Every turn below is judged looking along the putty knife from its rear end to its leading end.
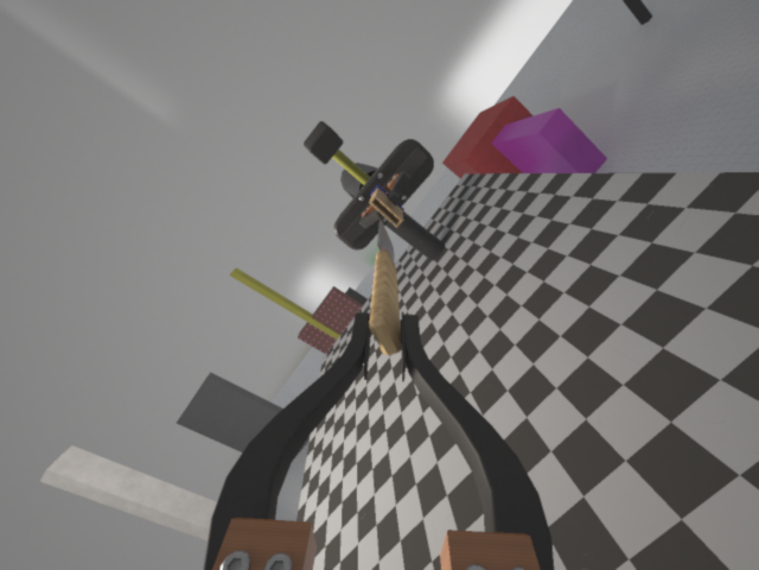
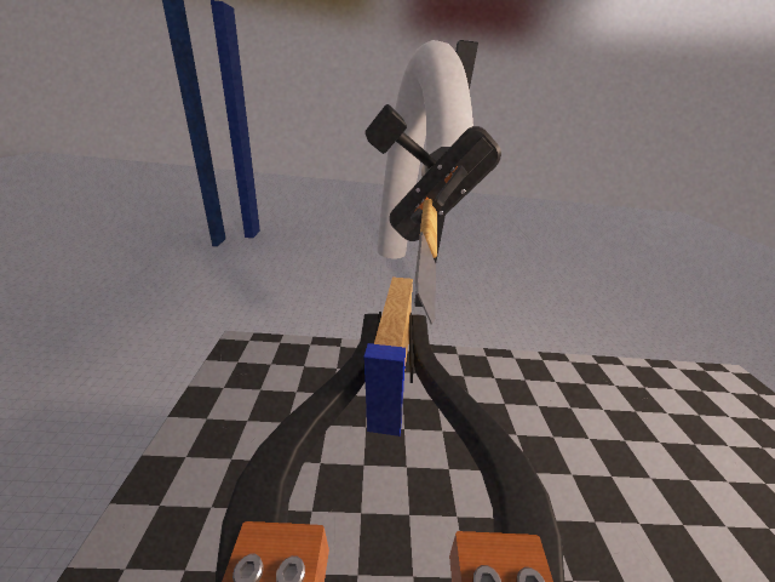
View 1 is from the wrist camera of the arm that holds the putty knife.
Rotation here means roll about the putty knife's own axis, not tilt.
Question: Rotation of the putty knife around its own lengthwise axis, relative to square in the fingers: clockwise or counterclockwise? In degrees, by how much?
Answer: counterclockwise, 25°
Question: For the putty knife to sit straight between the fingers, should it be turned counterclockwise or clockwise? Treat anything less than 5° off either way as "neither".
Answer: clockwise
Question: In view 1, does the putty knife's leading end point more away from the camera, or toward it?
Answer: away
